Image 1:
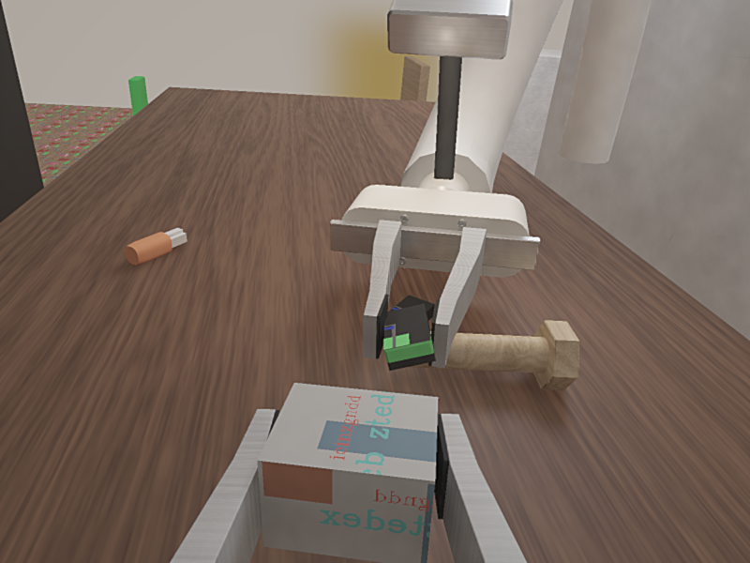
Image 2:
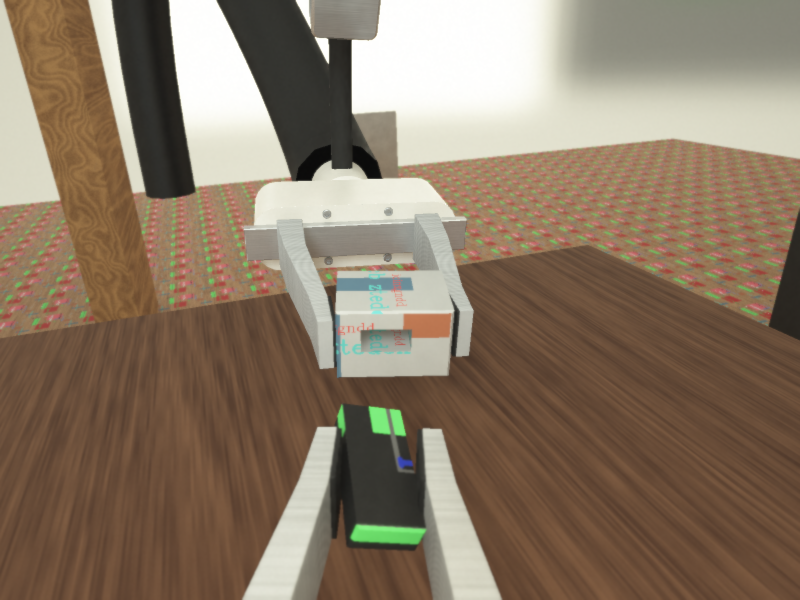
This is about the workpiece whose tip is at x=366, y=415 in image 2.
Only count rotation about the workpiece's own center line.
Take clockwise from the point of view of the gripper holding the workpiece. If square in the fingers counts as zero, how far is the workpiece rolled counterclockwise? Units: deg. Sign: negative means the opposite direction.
-17
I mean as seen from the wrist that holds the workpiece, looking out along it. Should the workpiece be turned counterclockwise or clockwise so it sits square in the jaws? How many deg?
17° counterclockwise
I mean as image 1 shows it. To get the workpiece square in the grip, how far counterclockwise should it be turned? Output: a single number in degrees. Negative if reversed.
-17
